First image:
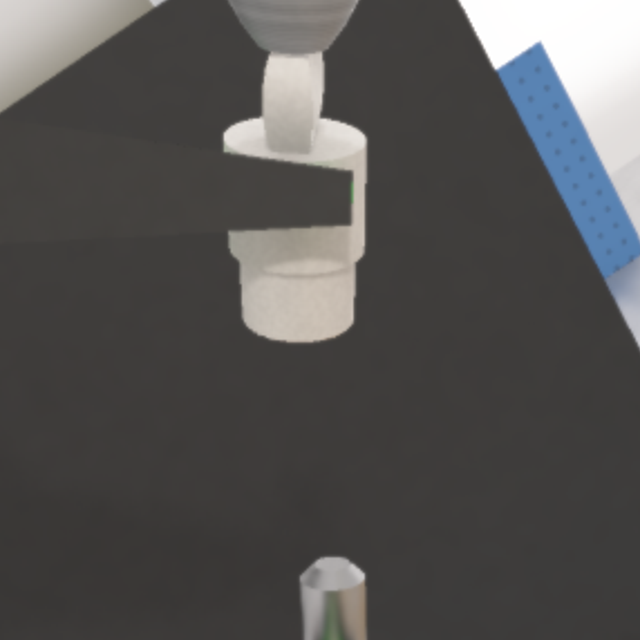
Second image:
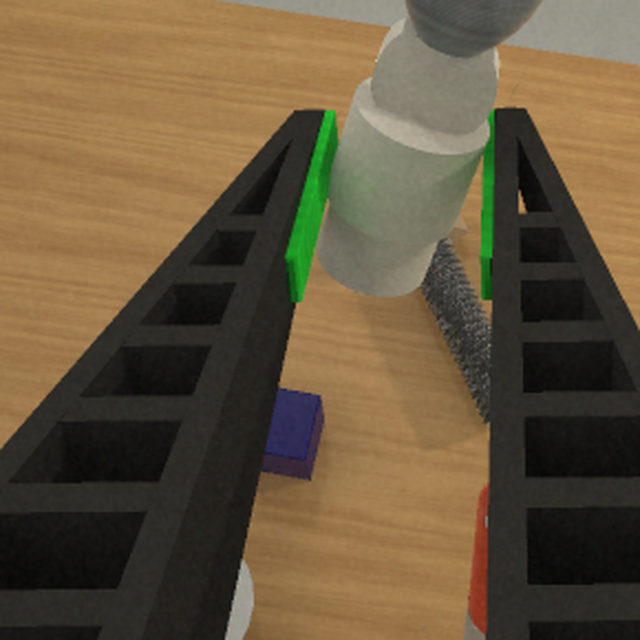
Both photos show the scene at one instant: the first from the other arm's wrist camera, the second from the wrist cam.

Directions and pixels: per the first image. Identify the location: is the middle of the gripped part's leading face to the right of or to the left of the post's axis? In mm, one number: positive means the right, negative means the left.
-3

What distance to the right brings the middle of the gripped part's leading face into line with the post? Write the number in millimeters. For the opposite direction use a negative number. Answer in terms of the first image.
3

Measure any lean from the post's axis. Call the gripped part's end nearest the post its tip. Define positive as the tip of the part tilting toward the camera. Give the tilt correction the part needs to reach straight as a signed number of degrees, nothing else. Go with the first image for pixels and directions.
15

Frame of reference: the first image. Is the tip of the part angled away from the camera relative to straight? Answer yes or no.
yes

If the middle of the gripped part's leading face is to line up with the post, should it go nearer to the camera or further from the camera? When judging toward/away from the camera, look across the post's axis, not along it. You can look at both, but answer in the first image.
Nearer

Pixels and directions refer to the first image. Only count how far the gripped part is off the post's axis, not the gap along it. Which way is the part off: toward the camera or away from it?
Away from the camera, 23 mm.
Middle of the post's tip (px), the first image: [331, 563]
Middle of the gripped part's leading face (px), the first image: [298, 318]
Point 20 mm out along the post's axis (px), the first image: [325, 401]
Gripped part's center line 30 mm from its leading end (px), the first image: [293, 74]
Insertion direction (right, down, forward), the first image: [0.00, 0.91, 0.42]
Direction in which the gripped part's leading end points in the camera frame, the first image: [-0.05, 0.77, 0.63]
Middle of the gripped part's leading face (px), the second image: [370, 259]
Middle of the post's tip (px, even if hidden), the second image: [534, 388]
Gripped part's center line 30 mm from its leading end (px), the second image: [441, 61]
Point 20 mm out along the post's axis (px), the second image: [548, 279]
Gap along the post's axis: 25 mm
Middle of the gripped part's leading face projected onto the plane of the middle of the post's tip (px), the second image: [367, 400]
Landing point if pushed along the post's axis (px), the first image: [307, 499]

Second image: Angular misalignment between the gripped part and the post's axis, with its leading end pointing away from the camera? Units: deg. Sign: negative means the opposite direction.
-3

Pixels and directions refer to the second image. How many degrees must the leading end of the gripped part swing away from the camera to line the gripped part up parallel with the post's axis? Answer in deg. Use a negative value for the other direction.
3
